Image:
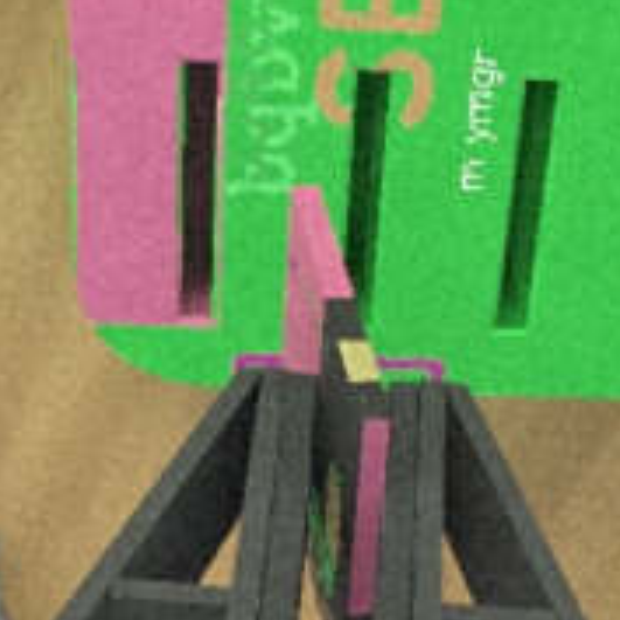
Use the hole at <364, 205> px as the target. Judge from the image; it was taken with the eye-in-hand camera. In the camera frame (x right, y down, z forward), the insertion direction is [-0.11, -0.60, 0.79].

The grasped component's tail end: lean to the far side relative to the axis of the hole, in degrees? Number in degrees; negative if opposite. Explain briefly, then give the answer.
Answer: Leading end at (296, 318)
30 mm back along its center line: (359, 545)
If it were straight, that would be at (308, 548)
The difference has a component of 3.1 px to the far side
At about 11.42 px/mm, that's 3.1 / 11.42 = 0.3 mm
Its tail end leans asin(0.3 / 30) = 1° that way, so its leading end points to the near side
Final answer: 1
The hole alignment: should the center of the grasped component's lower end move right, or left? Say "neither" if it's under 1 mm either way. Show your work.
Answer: Leading end at (296, 318), hole at (364, 205)
Gap along the axis ≈ 17.2 mm
Pushed straight in, it lands at (291, 214)
Its miss has a component of 73.8 px left
Scale that way ≈ 11.51 px/mm
Offset = 73.8 / 11.51 = 6.4 mm
Final answer: right
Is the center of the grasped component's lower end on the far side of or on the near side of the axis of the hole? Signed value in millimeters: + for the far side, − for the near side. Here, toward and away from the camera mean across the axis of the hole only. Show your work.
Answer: Leading end at (296, 318), hole at (364, 205)
Gap along the axis ≈ 17.2 mm
Pushed straight in, it lands at (291, 214)
Its miss has a component of 3.5 px to the far side
Scale that way ≈ 10.18 px/mm
Offset = 3.5 / 10.18 = 0.3 mm
Final answer: 0.3
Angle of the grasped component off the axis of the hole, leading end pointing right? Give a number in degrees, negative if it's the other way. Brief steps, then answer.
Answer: Leading end at (296, 318)
30 mm back along its center line: (359, 545)
If it were straight, that would be at (308, 548)
The difference has a component of 50.9 px right
At about 14.58 px/mm, that's 50.9 / 14.58 = 3.5 mm
Its tail end leans asin(3.5 / 30) = 7° that way, so its leading end points left
Final answer: -7
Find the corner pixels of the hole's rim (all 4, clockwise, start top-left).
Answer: (357, 73), (391, 74), (370, 326), (339, 325)
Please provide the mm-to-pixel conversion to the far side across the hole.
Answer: 10.2
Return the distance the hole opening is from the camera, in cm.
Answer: 17.9 cm
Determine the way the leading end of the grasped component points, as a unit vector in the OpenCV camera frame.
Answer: [-0.22, -0.60, 0.77]
